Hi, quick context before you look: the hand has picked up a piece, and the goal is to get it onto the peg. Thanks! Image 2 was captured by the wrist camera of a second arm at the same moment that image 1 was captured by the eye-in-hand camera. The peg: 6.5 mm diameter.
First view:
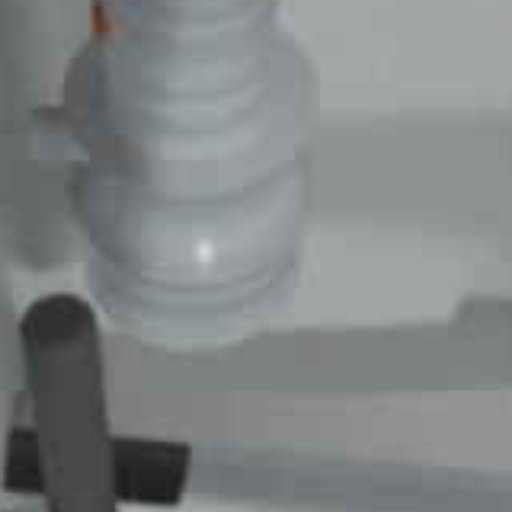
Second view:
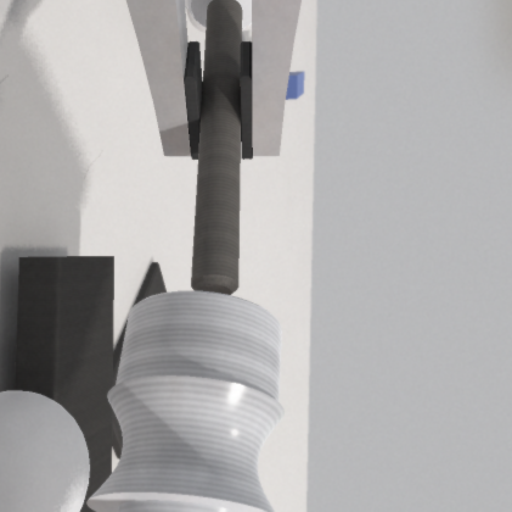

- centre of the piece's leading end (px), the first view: [192, 258]
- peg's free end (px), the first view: [57, 320]
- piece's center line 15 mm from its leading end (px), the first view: [191, 131]
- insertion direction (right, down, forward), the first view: [0.02, 0.73, 0.68]
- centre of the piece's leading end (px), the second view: [205, 323]
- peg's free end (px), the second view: [214, 292]
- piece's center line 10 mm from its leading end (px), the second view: [194, 415]
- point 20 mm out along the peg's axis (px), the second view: [208, 452]
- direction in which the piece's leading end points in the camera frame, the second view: [0.08, -0.79, 0.61]
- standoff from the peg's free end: 9.1 mm
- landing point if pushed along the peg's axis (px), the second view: [208, 251]
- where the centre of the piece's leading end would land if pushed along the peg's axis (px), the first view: [194, 321]
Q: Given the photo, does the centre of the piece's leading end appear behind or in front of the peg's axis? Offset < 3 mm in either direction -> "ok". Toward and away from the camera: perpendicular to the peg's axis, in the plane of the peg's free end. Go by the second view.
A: in front
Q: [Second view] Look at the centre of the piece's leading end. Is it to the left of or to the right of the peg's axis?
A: left
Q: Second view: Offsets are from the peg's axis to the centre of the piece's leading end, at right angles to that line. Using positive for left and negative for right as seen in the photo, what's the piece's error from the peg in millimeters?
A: +1.0 mm
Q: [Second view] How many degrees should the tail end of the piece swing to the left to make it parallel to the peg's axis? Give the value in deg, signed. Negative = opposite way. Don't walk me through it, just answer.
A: -4
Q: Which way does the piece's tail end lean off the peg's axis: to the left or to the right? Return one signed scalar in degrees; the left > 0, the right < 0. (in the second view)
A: 4
